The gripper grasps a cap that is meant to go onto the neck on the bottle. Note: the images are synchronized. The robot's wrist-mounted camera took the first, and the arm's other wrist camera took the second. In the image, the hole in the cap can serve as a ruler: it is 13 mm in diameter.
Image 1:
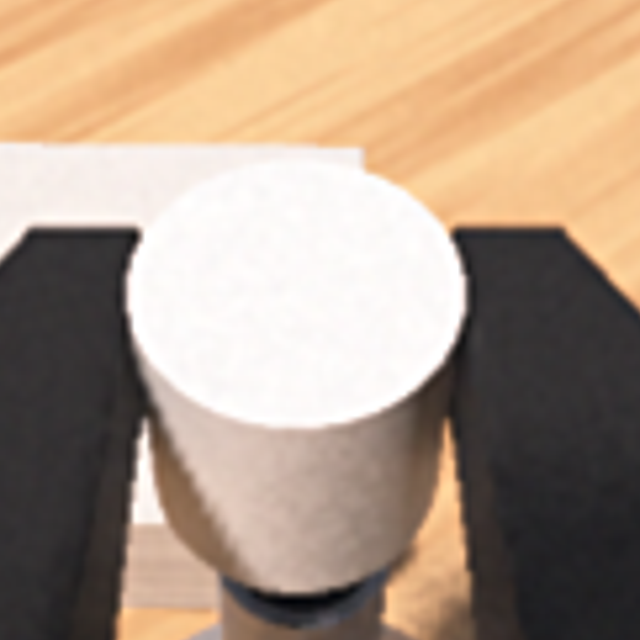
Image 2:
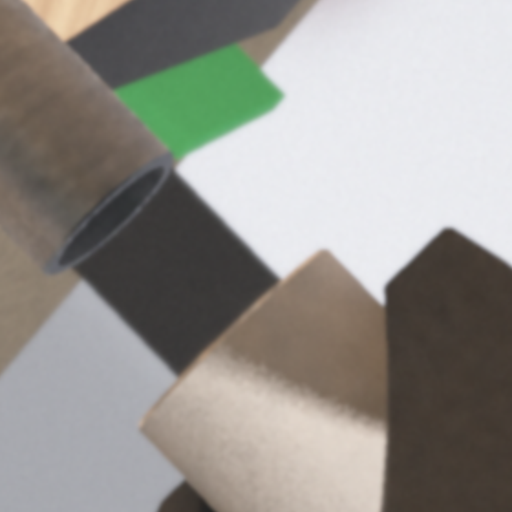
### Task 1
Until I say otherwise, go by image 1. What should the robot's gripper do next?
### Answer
It's lined up and straight, so guide it straight on.
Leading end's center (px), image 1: [296, 467]
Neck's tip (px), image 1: [302, 548]
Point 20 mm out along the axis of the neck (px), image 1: [303, 377]
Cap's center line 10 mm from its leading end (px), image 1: [296, 372]
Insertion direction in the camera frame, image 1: [0.00, 0.68, 0.73]
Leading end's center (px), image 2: [231, 335]
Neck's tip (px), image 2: [112, 216]
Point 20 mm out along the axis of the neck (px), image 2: [323, 435]
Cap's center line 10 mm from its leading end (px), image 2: [338, 446]
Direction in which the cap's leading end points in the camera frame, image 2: [-0.70, -0.72, 0.02]
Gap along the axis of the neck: 11.1 mm
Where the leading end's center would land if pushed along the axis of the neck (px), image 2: [113, 213]
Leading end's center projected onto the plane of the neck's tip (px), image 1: [296, 554]
